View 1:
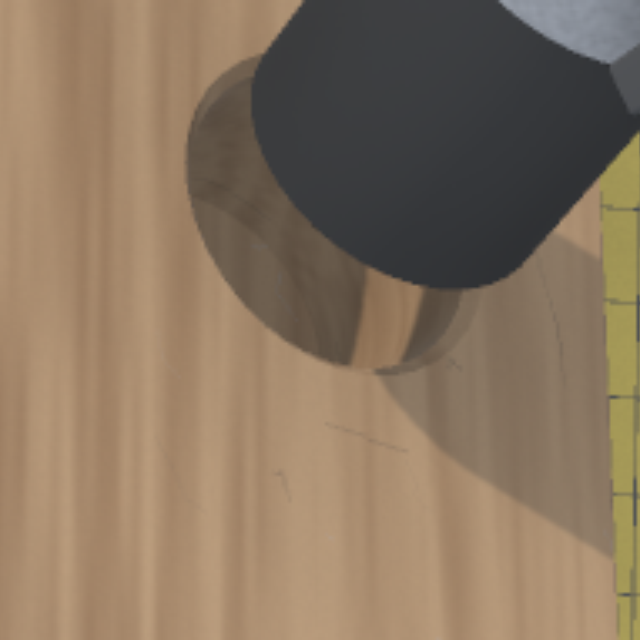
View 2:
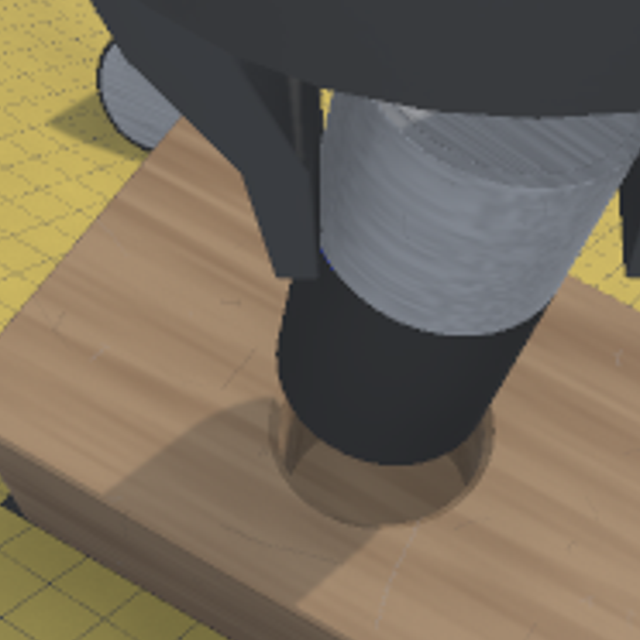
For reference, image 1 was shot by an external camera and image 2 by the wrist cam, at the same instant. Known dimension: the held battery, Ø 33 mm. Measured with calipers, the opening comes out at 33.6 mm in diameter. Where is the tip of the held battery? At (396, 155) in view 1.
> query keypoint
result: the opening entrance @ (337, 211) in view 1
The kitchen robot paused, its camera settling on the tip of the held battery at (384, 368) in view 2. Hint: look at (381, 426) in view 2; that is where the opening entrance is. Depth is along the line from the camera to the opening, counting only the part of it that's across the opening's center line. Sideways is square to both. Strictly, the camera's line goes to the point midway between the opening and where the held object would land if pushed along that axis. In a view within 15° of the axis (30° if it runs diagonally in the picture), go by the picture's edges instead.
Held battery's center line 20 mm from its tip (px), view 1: (500, 27)
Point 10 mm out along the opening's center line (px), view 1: (393, 166)
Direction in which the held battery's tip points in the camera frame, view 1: [-0.42, 0.49, 0.77]
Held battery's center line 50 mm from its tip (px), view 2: (478, 129)
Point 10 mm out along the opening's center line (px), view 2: (383, 393)
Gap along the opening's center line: 13 mm
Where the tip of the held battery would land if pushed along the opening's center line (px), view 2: (382, 413)
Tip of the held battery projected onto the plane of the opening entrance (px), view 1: (321, 216)

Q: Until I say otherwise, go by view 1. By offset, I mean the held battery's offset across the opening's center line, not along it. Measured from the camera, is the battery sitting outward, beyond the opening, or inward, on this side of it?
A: Inward
